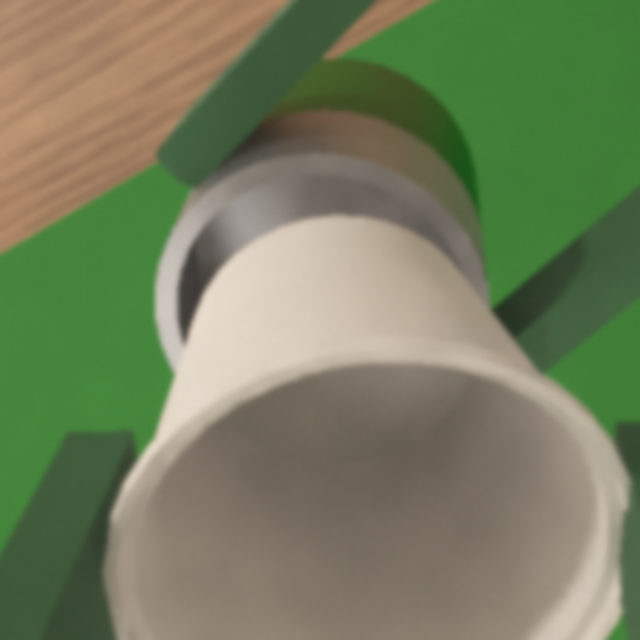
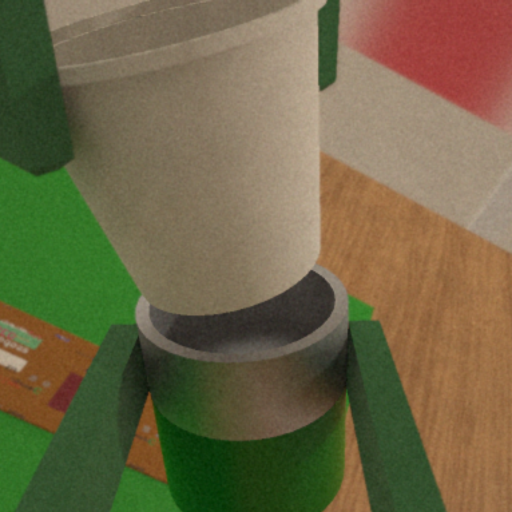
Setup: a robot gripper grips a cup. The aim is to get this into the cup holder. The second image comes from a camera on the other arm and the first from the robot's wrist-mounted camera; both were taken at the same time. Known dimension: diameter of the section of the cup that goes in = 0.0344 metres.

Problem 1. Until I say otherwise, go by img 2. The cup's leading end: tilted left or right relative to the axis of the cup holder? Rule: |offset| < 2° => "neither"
right

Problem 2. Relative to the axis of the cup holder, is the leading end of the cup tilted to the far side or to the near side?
far side

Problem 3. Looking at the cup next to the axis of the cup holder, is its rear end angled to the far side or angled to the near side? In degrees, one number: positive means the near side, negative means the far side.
2

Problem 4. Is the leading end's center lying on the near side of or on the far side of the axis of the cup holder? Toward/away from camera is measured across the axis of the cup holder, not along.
near side

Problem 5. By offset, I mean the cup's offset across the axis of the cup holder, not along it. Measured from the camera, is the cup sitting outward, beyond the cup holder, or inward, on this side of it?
Inward
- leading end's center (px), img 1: [338, 349]
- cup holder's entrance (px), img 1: [323, 316]
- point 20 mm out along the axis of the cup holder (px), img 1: [311, 391]
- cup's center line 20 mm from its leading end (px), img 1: [355, 444]
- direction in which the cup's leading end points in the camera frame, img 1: [-0.16, -0.56, 0.81]
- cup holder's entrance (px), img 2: [242, 299]
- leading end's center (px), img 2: [229, 260]
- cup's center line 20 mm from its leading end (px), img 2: [200, 159]
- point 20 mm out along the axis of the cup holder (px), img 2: [234, 204]
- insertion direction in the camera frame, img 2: [0.04, 0.84, 0.54]
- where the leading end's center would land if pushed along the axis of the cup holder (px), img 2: [233, 304]
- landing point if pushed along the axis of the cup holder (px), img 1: [343, 315]

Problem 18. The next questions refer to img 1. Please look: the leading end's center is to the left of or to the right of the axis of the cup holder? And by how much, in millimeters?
right, 2.4 mm

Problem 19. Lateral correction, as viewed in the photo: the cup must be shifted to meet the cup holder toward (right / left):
Left
